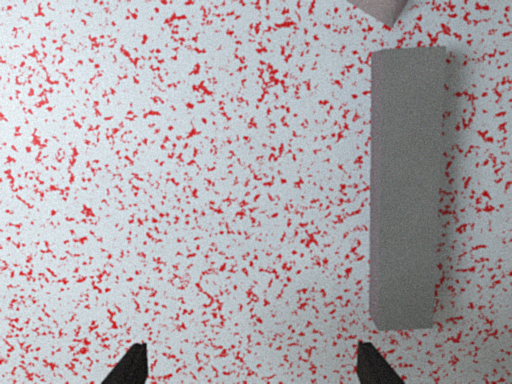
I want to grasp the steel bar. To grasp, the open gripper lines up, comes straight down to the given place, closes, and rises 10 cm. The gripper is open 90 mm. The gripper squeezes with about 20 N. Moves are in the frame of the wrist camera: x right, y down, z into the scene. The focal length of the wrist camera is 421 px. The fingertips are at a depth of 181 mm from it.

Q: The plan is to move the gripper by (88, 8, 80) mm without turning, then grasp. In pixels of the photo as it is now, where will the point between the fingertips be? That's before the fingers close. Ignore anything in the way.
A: (394, 319)

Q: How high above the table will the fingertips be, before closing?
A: 7 mm

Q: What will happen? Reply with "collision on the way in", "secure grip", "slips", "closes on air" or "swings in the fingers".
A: swings in the fingers
